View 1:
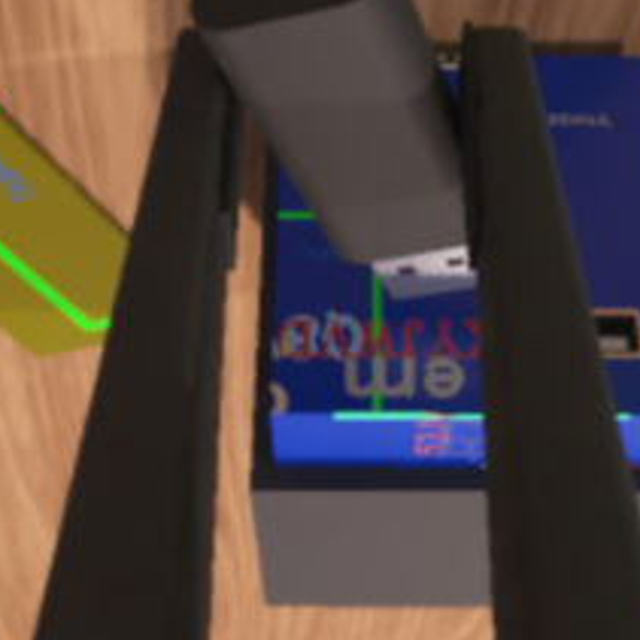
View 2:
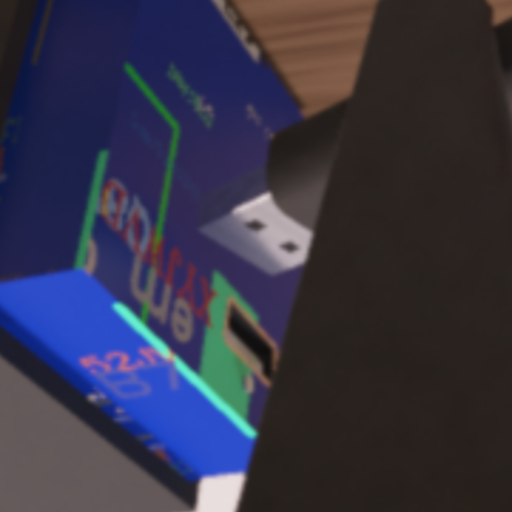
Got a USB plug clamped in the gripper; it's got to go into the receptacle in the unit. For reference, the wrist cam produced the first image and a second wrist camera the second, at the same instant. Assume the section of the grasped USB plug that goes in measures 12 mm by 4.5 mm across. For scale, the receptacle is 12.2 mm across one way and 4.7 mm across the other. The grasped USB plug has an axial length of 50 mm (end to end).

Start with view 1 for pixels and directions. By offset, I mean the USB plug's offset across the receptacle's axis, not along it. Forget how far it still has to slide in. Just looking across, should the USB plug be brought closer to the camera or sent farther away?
closer
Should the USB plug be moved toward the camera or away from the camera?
toward the camera
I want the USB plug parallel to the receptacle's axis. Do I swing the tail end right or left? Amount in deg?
18° right
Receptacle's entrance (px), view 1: (583, 333)
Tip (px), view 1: (444, 274)
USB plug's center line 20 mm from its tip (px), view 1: (391, 174)
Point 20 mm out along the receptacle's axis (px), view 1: (608, 236)
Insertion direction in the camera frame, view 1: [0.00, 0.61, 0.79]
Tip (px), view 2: (236, 236)
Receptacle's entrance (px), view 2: (251, 343)
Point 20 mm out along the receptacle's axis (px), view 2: (412, 317)
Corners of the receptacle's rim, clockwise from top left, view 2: (230, 300), (275, 349), (271, 385), (225, 337)
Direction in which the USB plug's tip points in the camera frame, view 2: [-0.81, 0.37, 0.46]
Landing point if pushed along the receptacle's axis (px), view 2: (195, 243)
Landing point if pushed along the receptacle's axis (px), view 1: (442, 297)
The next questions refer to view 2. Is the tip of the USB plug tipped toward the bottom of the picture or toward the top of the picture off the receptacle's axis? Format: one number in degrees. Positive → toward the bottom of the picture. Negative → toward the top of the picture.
10
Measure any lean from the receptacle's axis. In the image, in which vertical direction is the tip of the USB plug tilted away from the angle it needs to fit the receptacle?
Down
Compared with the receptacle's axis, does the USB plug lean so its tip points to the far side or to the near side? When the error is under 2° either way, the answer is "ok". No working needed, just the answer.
Far side
